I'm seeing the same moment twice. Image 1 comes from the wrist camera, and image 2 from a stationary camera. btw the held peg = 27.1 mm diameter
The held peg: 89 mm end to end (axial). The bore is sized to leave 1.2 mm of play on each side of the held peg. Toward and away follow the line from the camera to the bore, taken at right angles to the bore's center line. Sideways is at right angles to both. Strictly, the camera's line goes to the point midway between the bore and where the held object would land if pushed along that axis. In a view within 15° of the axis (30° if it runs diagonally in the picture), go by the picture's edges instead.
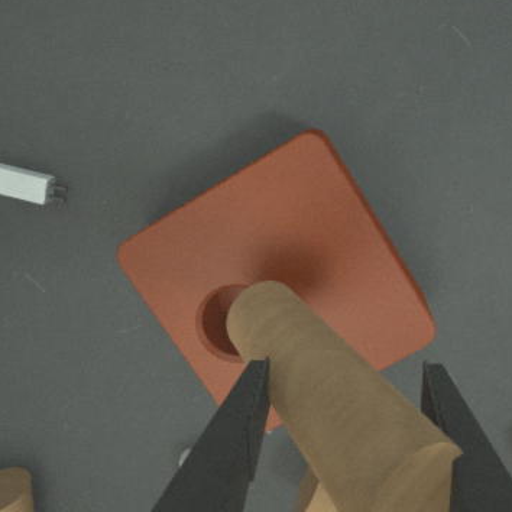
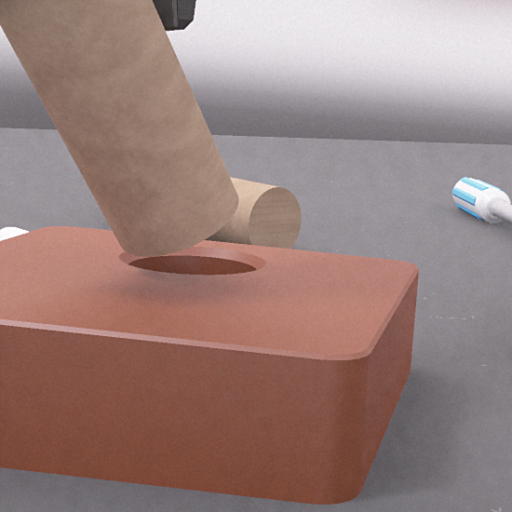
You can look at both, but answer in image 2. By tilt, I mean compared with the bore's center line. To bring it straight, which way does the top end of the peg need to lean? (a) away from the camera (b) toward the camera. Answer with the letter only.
a
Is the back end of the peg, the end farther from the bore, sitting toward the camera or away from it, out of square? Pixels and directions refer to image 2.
Toward the camera
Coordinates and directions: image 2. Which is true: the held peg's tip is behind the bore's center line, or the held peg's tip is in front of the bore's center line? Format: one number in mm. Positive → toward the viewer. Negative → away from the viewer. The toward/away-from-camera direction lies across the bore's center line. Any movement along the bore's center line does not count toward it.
15.6
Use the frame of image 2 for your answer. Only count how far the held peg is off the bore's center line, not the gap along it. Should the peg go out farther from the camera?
Yes
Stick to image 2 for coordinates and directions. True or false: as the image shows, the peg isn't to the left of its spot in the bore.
False
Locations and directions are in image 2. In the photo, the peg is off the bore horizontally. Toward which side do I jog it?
The right side
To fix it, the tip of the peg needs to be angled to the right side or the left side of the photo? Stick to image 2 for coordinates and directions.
It needs to be angled to the left side.
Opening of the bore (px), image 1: [237, 324]
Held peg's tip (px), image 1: [263, 316]
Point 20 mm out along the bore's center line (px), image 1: [223, 352]
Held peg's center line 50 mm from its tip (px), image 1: [328, 395]
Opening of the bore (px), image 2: [193, 259]
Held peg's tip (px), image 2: [179, 218]
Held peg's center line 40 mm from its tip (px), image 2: [94, 47]
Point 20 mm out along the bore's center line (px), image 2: [196, 173]
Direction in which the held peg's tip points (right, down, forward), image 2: [0.24, 0.75, 0.62]
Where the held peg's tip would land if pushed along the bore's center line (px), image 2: [177, 272]
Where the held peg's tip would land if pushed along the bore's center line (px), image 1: [268, 301]
